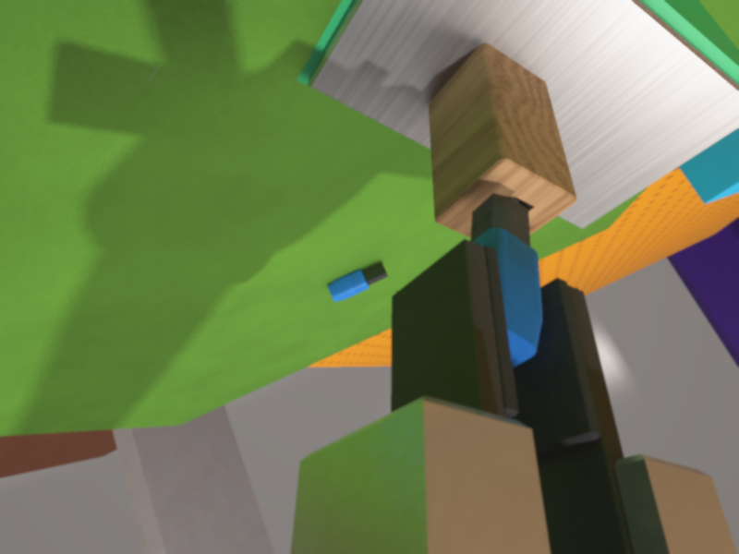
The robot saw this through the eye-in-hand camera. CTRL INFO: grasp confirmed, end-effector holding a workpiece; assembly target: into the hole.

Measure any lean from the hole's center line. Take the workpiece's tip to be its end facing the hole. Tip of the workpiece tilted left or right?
Right
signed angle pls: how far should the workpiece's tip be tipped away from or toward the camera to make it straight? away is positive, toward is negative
-13°
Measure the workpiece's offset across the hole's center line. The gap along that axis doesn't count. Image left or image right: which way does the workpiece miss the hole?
Image left
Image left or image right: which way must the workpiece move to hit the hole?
Image right
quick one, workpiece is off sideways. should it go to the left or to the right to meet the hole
to the right
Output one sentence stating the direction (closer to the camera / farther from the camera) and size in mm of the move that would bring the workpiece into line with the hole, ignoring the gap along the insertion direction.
Move it 5.8 mm farther from the camera.
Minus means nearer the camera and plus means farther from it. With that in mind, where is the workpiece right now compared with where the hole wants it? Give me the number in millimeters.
-5.8 mm
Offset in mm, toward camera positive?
5.8 mm
